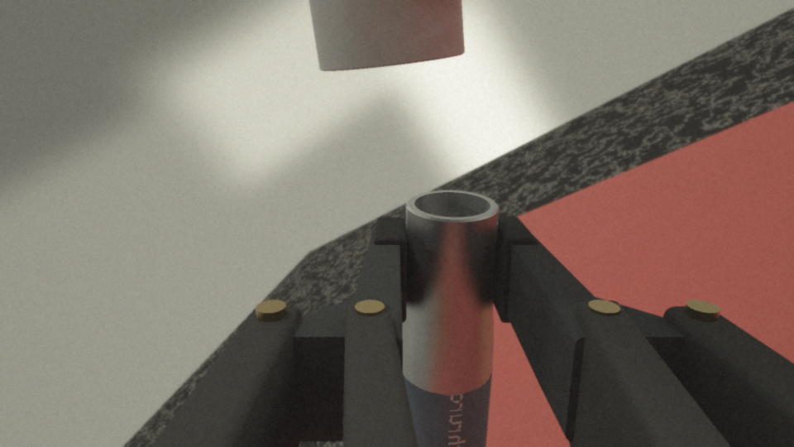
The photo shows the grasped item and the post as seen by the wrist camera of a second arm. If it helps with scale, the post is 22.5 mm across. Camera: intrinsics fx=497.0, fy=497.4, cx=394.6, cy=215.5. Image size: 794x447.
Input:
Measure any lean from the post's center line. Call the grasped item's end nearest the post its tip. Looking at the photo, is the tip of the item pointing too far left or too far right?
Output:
It's pointing too far right.
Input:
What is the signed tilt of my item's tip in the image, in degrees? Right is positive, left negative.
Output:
6°
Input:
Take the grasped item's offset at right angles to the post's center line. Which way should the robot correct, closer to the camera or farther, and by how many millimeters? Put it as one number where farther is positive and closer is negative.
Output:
+19.6 mm
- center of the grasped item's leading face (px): (392, 61)
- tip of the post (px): (452, 203)
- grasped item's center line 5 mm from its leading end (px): (388, 33)
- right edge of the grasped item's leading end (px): (464, 53)
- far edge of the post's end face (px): (450, 190)
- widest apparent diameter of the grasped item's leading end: 146 px
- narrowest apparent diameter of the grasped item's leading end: 8 px
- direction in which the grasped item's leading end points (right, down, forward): [0.11, 0.93, 0.34]
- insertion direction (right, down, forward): [0.00, 0.94, 0.35]
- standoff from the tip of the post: 34.4 mm
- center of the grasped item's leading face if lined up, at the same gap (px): (458, 56)
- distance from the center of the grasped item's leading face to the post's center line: 23.7 mm
